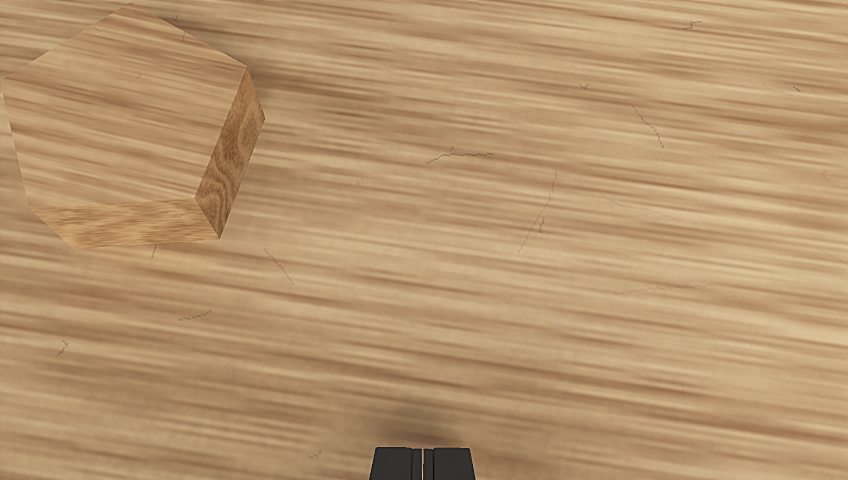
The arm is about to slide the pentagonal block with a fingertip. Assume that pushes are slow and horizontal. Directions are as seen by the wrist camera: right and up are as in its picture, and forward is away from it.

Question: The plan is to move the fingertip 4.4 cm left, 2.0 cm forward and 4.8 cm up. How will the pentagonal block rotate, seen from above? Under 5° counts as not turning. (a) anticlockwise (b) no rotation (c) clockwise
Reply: b
